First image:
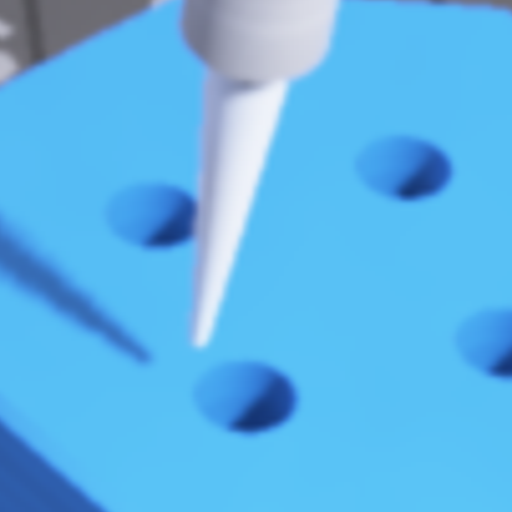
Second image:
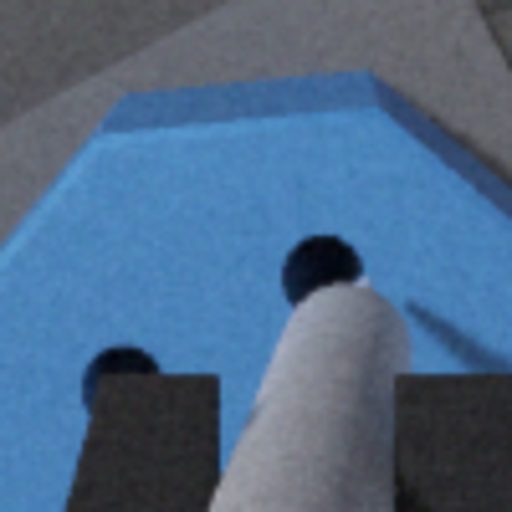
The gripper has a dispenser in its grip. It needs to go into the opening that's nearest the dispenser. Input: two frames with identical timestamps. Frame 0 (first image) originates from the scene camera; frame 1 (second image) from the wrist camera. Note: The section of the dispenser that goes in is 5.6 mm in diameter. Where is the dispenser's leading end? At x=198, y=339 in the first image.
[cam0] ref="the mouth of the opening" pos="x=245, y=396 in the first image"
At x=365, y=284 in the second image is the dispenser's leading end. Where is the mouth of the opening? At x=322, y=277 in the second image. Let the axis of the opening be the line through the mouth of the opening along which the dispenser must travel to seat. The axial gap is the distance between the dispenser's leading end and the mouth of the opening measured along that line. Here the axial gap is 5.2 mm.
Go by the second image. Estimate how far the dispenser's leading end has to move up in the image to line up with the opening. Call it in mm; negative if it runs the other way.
0
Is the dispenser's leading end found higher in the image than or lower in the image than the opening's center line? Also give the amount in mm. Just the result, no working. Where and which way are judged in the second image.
0 mm
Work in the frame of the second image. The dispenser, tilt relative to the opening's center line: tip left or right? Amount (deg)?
right, 4.1 deg
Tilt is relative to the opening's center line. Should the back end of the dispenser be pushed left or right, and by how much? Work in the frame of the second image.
Right, 4.1°
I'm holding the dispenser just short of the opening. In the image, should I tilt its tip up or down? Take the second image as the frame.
Up
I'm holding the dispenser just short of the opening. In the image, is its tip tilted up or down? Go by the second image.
Down
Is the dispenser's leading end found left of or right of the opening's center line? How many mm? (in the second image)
right, 3 mm
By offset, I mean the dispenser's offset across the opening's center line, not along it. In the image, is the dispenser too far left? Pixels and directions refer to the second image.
No
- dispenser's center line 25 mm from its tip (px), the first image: x=247, y=67
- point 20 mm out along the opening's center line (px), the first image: x=266, y=177
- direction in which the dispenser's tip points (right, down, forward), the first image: [-0.11, 0.69, 0.72]
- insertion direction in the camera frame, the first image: [-0.04, 0.73, 0.69]
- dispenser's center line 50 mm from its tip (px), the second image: x=327, y=425
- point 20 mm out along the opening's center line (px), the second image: x=324, y=332
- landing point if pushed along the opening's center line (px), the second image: x=363, y=271
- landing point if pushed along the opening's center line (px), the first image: x=193, y=394
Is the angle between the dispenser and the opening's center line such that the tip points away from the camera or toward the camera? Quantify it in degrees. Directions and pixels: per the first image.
away, 2.4 deg
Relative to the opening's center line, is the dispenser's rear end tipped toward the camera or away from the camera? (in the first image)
toward
